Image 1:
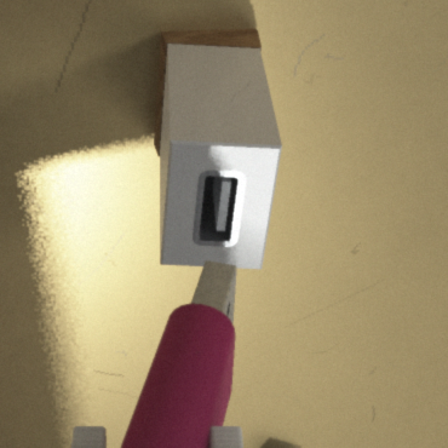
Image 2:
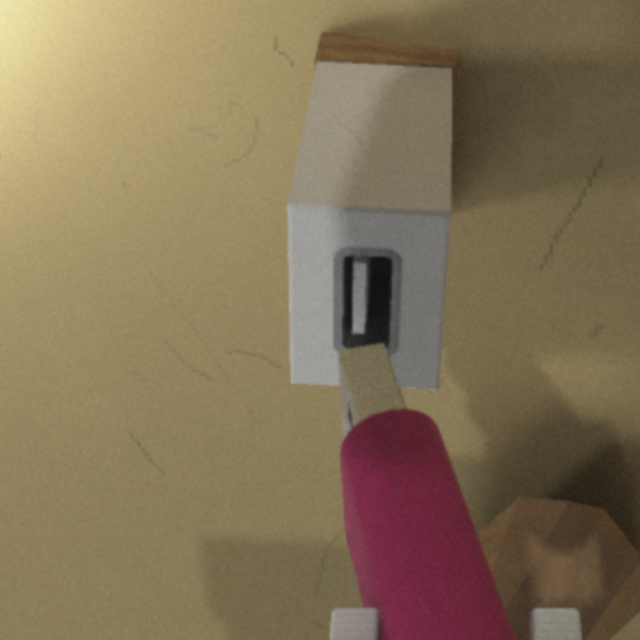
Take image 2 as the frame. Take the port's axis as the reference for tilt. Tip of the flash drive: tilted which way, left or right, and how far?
15° to the left
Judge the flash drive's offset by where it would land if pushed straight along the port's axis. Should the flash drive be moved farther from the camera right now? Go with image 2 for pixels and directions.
Yes
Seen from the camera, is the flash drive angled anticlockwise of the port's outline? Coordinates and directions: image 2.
Yes
